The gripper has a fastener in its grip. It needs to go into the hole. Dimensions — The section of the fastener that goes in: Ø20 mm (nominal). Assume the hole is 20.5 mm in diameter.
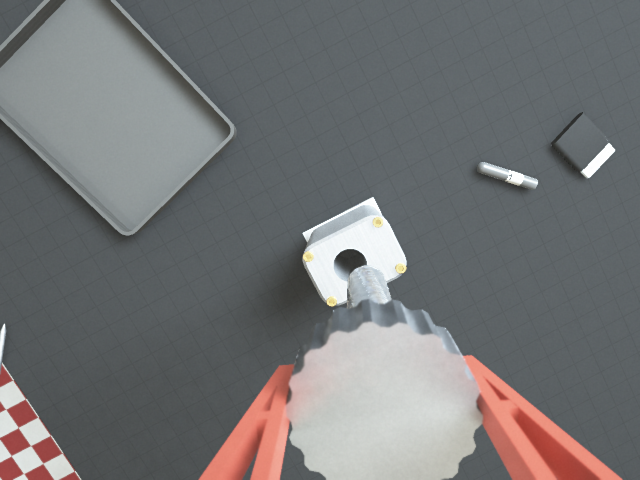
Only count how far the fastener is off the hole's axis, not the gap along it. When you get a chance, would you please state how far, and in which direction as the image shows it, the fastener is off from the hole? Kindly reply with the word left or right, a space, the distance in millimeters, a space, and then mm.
right 7 mm

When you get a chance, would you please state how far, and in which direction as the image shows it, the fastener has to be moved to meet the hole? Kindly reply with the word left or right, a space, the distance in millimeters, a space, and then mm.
left 7 mm

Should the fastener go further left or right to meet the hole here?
left

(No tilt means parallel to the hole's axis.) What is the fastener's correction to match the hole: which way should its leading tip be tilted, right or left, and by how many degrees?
Left, 2 degrees

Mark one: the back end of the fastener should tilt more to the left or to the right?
right

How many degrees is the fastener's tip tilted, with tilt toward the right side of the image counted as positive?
2°
